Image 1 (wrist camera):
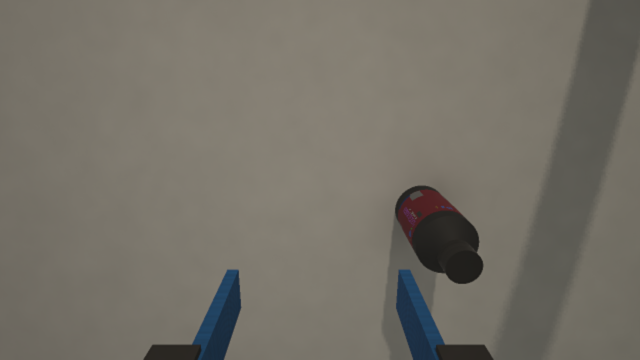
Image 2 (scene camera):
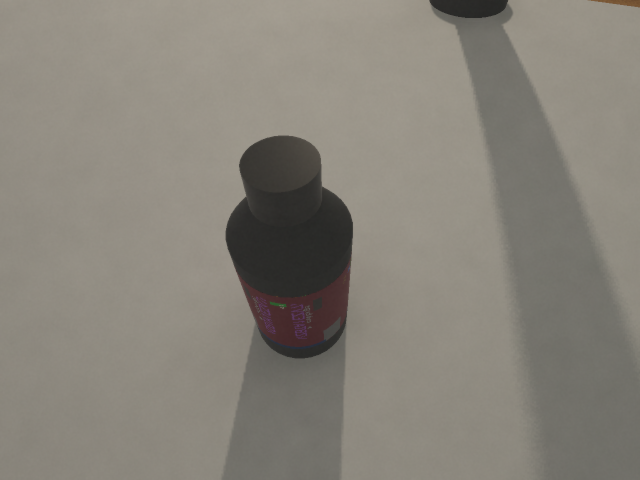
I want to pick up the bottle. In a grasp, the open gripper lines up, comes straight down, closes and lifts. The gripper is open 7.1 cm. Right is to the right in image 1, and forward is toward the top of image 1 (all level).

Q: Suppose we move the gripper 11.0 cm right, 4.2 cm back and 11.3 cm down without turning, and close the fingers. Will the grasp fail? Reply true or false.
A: false
